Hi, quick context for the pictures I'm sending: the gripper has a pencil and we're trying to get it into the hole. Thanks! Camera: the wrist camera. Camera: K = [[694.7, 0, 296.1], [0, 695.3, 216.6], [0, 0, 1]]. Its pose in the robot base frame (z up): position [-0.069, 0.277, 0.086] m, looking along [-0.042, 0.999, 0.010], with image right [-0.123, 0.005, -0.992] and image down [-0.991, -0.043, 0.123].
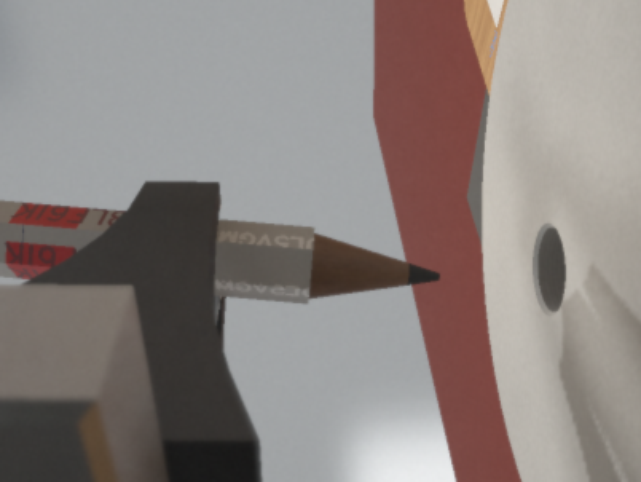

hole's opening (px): (548, 269)
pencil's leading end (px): (439, 276)
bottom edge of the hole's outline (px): (549, 311)
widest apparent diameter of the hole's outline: 85 px
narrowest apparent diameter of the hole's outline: 30 px
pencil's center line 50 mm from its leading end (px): (70, 244)
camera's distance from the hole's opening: 10.0 cm
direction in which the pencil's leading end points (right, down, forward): [1.00, 0.09, -0.02]
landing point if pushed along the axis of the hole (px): (550, 277)
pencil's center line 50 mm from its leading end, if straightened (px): (67, 276)
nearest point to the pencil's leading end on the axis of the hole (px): (437, 269)
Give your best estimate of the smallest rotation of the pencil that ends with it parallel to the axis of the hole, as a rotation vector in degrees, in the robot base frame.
[1, -5, 0]
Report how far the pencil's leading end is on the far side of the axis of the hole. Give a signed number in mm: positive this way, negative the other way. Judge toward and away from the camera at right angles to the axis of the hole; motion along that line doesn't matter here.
-1
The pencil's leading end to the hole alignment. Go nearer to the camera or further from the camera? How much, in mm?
further, 1 mm
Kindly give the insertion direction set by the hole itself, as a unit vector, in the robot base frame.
[-0.12, 0.00, -0.99]
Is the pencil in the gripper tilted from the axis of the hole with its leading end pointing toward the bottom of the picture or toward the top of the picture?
down
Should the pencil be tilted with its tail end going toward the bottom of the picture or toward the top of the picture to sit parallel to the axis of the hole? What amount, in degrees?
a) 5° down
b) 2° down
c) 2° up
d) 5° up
a
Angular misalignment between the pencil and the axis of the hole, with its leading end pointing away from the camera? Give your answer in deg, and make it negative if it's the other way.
-1
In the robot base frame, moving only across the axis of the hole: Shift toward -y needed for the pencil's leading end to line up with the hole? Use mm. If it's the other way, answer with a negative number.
-1
